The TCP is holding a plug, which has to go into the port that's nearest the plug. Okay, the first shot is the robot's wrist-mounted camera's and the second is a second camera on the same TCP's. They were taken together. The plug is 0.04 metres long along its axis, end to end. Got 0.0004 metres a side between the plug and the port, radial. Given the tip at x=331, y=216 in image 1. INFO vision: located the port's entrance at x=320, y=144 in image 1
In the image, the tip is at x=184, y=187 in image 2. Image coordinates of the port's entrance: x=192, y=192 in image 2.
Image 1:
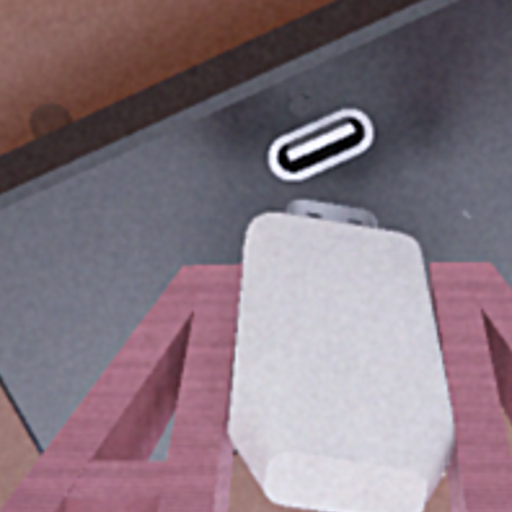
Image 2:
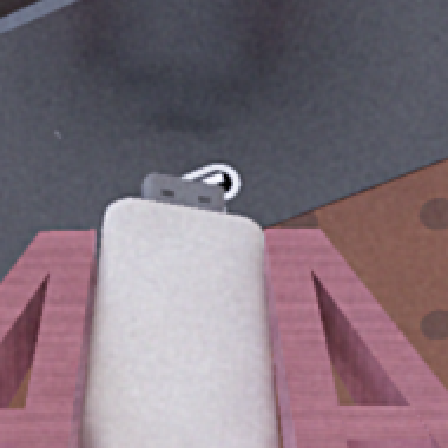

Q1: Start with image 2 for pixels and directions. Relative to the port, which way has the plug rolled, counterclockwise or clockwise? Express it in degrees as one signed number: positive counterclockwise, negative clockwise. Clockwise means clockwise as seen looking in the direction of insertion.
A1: -35.9
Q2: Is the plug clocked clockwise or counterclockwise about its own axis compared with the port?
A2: Clockwise
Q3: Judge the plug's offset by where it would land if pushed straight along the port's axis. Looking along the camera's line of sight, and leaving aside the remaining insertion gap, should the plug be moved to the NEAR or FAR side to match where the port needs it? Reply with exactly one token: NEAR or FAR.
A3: FAR
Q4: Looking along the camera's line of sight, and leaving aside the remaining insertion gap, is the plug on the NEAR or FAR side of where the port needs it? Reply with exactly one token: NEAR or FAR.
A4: NEAR
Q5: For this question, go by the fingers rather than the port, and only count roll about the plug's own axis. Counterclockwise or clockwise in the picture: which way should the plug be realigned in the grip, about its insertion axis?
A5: counterclockwise
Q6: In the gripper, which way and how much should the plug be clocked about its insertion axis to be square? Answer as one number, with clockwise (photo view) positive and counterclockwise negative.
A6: -11.1°
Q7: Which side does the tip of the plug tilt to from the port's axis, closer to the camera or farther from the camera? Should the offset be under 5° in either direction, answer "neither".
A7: neither
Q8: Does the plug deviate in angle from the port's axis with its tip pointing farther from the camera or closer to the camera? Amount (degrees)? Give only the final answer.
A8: 0.1° farther
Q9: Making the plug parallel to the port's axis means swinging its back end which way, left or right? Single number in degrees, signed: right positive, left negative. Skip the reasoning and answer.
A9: 0.7
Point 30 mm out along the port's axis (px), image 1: x=321, y=296
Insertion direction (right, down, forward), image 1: [-0.01, -0.21, 0.98]
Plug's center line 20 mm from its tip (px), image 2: x=181, y=322
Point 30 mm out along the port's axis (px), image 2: x=195, y=401
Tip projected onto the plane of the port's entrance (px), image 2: x=184, y=155
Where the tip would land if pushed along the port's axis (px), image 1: x=330, y=190
